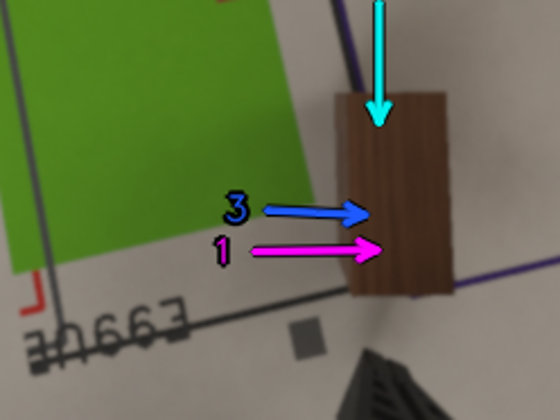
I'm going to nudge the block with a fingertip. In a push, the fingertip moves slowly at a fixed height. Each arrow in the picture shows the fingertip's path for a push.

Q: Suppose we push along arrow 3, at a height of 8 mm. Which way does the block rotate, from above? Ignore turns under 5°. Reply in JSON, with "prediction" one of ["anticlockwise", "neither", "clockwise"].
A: {"prediction": "anticlockwise"}
